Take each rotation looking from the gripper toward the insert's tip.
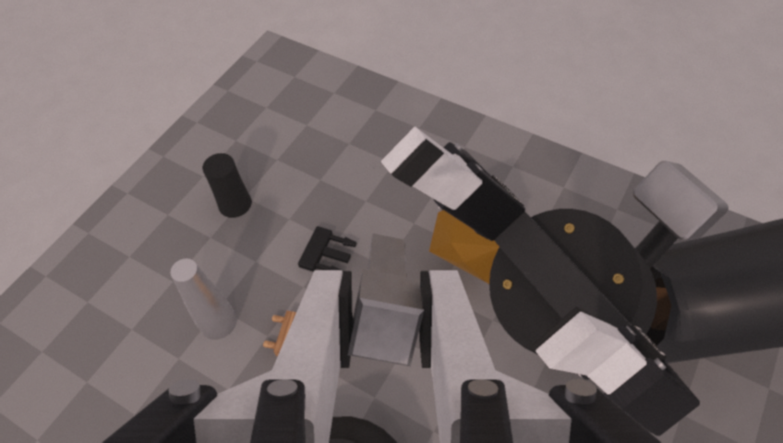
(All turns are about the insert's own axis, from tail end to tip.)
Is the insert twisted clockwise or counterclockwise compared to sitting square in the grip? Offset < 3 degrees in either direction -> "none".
clockwise

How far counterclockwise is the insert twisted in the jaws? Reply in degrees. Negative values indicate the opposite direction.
-11.7
